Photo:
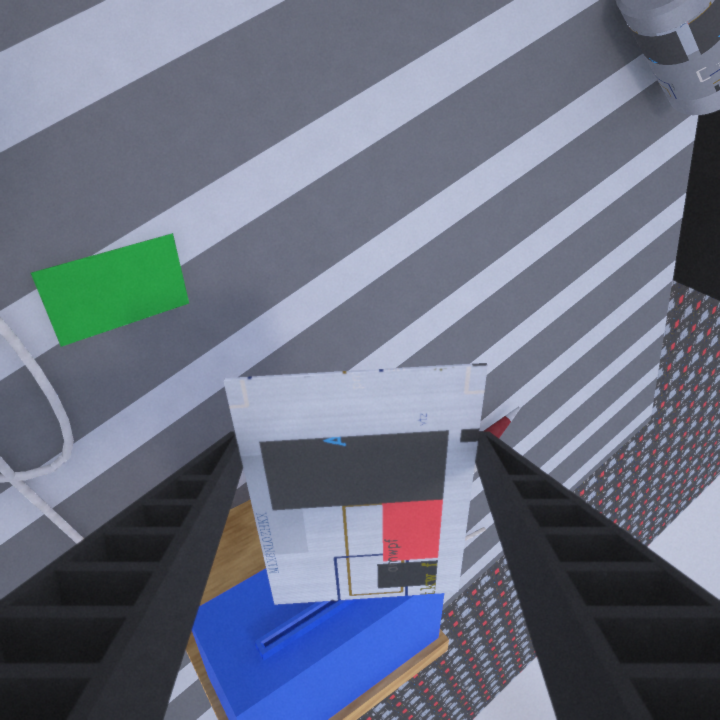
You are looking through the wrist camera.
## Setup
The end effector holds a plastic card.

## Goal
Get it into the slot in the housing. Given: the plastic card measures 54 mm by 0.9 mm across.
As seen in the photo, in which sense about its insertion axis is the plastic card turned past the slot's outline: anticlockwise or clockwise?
clockwise
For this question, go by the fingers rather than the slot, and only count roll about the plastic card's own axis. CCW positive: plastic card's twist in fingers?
+3°
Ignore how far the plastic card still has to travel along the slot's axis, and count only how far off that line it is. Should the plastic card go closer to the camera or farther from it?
Farther
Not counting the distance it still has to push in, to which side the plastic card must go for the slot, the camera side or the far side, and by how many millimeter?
To the far side, 9.3 mm.
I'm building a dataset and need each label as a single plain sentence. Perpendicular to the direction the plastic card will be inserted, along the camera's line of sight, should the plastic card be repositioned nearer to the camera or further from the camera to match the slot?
It should be repositioned further from the camera.
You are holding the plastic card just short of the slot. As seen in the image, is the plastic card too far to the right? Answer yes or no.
Yes
